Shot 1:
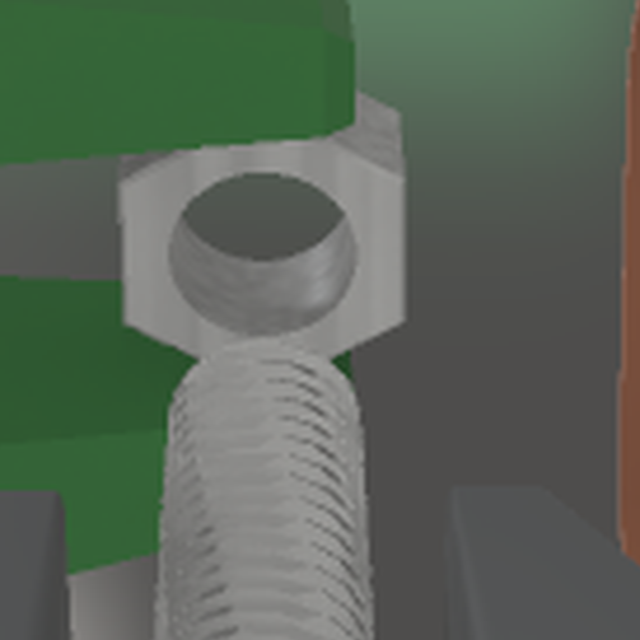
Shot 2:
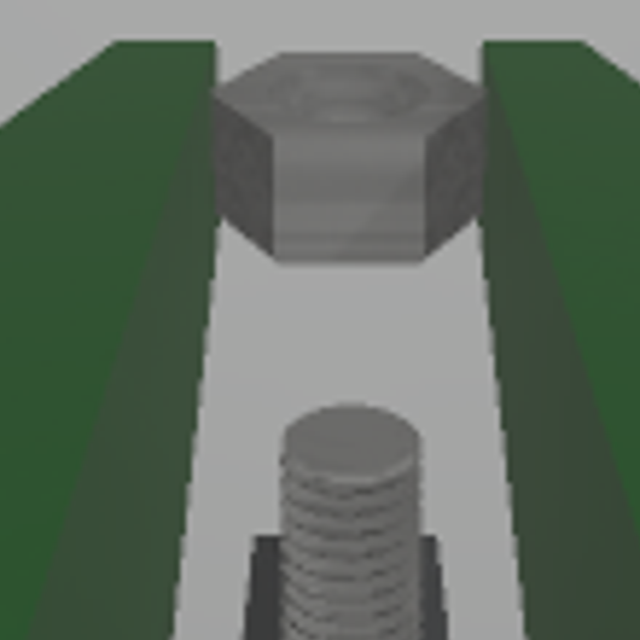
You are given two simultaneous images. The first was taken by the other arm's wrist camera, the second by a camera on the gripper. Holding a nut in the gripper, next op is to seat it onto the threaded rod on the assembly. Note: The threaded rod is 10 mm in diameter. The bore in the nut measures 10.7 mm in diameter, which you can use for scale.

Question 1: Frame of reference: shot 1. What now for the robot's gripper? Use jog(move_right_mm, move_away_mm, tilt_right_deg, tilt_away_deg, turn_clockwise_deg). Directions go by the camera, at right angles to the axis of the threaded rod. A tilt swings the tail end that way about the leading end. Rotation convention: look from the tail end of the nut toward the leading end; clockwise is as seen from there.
jog(0.1, -0.2, 0, 0, 0)
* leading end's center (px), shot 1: (262,255)
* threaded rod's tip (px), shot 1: (264,417)
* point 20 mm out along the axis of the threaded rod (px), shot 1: (264,223)
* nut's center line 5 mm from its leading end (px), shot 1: (262,212)
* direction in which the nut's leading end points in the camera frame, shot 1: [-0.04, 0.41, -0.91]
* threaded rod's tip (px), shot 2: (351,438)
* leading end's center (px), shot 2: (348,212)
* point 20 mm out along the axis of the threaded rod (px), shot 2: (351,164)
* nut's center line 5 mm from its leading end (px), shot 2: (349,142)
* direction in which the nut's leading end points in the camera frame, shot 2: [0.00, 0.97, 0.24]
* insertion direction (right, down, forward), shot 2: [0.00, 0.97, 0.24]
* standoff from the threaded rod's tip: 16.6 mm
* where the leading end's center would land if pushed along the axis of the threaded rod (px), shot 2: (348,438)
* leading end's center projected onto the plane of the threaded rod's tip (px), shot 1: (262,420)
